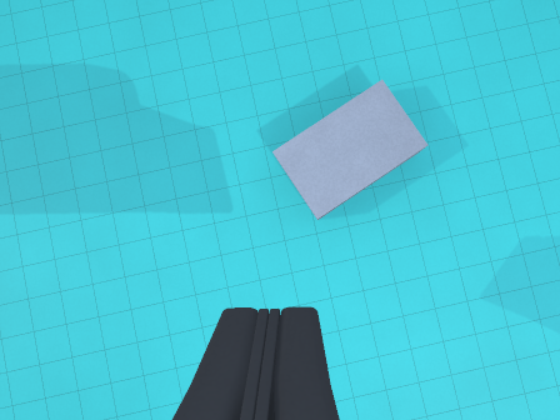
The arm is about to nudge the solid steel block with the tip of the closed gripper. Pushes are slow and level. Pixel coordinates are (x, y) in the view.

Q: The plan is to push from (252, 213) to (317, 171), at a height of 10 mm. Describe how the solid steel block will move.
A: It slides along with almost no turn.
